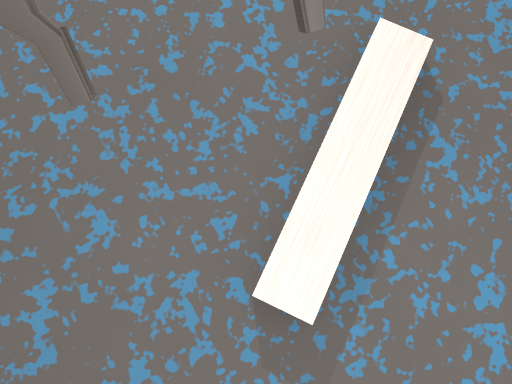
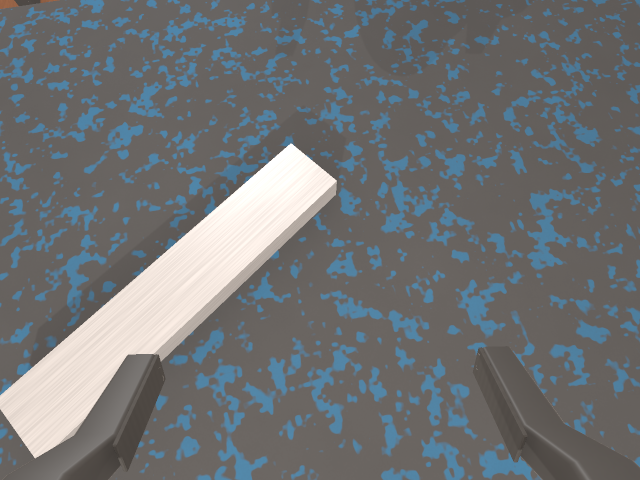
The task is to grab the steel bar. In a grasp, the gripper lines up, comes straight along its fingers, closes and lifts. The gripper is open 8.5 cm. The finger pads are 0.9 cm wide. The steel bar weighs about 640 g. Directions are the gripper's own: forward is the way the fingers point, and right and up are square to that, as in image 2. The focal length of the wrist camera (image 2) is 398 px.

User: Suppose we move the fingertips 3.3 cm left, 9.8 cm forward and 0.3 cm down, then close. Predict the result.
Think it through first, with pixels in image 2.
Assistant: Open fingertips: [163, 220] and [336, 217]
Their height above the table: 1.1 cm
Way in: clear.
The fingers overlap it by 1.1 cm from their tips.
They meet a corner or a slope.
That's too steep for friction to hold.
Answer: It slips out of the fingers as they lift.
